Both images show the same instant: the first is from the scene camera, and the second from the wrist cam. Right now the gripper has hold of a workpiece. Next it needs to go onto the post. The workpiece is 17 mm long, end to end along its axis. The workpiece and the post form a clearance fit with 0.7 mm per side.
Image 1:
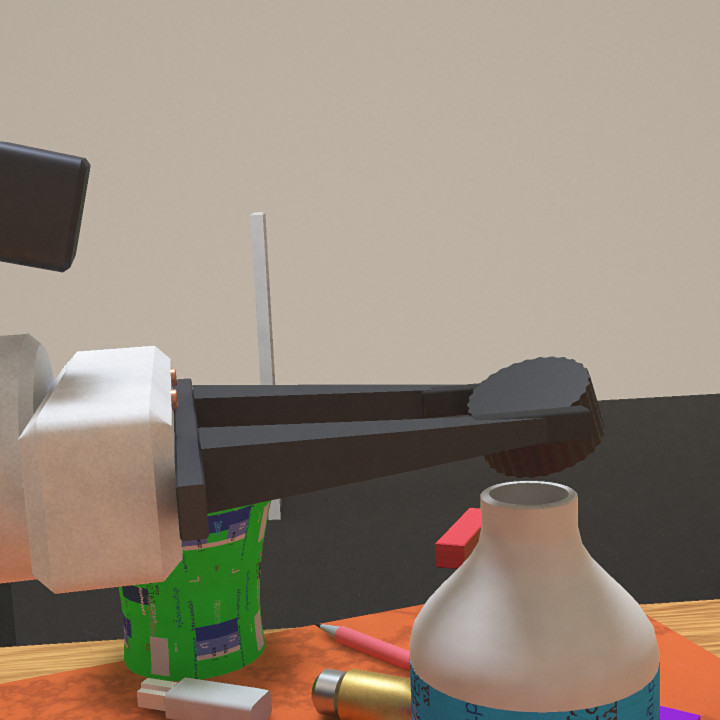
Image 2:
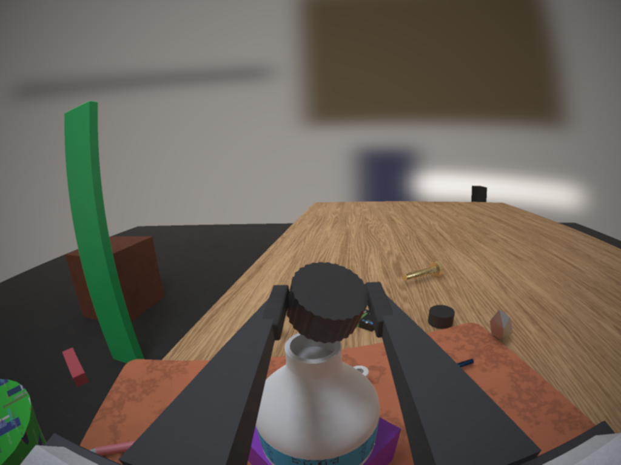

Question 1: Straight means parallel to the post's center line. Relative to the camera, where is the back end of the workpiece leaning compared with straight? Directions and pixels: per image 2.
Toward the camera
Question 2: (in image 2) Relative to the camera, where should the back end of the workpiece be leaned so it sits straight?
Away from the camera
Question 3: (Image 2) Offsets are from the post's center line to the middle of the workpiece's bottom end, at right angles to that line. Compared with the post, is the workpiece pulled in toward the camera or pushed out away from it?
Pushed out
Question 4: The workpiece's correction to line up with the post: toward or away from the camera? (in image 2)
Toward
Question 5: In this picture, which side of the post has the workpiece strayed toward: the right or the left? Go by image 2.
It has strayed toward the right.
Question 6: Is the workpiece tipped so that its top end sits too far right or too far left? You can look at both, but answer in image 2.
right
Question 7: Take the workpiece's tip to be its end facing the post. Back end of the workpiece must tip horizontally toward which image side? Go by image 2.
Left
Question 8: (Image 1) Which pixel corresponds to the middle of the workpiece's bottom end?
[543, 440]
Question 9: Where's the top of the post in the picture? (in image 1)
[528, 493]
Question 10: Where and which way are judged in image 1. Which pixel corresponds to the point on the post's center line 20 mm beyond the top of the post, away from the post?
[527, 426]
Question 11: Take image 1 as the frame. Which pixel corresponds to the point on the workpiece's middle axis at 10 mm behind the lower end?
[534, 411]
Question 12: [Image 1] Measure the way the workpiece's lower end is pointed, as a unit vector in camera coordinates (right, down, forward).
[0.34, 0.84, 0.43]
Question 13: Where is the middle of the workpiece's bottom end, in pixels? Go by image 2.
[322, 312]
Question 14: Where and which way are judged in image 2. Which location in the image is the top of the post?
[313, 344]
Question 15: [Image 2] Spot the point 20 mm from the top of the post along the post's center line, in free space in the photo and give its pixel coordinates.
[311, 310]
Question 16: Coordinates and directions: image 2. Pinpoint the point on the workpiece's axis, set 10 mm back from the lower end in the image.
[327, 299]
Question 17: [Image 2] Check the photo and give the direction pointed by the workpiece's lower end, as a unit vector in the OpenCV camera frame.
[-0.19, 0.81, 0.56]
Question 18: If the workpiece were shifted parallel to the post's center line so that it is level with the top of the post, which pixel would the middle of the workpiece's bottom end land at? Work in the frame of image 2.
[323, 341]
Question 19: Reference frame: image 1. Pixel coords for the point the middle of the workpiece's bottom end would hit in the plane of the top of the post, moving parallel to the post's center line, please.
[544, 497]
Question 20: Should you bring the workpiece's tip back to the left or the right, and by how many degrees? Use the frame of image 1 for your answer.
The left, 14°
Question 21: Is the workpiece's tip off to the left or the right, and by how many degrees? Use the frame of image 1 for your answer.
The right, 14°
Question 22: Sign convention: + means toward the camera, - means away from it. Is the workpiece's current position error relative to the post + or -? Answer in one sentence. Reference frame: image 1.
The error is +.
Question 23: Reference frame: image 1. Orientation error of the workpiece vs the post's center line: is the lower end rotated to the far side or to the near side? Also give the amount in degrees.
far side, 20°
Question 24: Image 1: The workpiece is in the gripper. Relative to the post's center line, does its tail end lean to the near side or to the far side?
near side
